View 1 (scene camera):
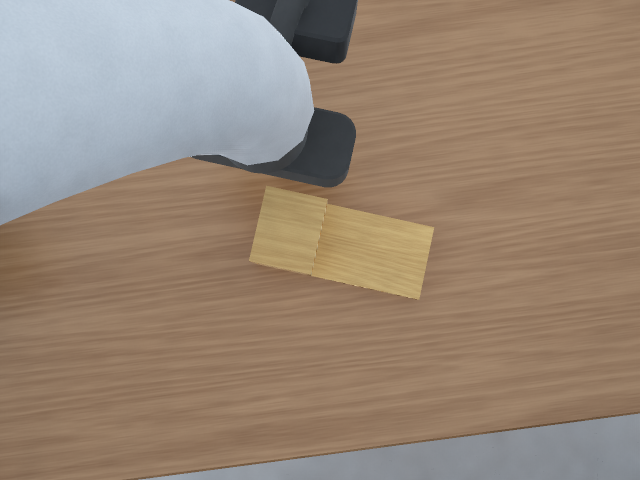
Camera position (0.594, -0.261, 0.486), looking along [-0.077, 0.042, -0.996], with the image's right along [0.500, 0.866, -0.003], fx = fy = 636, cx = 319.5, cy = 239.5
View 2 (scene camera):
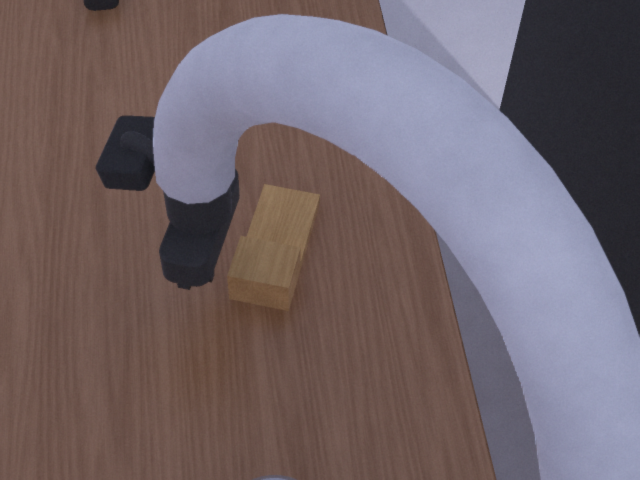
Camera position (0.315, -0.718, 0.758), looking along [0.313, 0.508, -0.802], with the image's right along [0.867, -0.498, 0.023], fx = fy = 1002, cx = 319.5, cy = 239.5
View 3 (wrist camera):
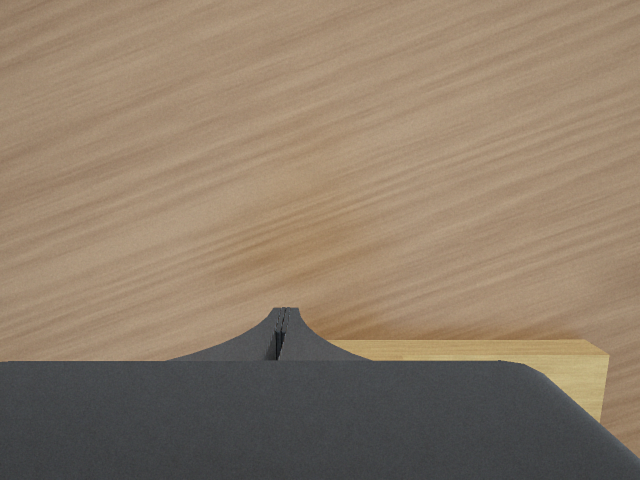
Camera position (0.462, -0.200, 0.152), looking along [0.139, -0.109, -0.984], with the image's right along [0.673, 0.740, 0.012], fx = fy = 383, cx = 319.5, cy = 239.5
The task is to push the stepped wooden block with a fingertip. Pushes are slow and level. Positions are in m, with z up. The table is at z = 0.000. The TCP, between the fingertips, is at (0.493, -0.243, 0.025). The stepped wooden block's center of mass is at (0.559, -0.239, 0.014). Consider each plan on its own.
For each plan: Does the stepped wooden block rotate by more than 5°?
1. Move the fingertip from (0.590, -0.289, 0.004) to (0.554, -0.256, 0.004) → Yes.
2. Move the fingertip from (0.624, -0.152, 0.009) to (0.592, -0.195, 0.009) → No.
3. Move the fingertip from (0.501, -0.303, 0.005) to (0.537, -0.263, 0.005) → No.
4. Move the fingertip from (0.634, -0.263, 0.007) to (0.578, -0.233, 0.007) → Yes.
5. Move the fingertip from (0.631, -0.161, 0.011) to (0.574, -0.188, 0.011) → Yes.
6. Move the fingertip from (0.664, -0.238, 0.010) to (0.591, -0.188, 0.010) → Yes.
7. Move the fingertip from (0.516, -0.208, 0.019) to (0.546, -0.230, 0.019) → No.
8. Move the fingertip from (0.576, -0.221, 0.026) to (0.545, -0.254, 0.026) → No.
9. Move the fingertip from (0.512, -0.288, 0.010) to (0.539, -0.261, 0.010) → No.
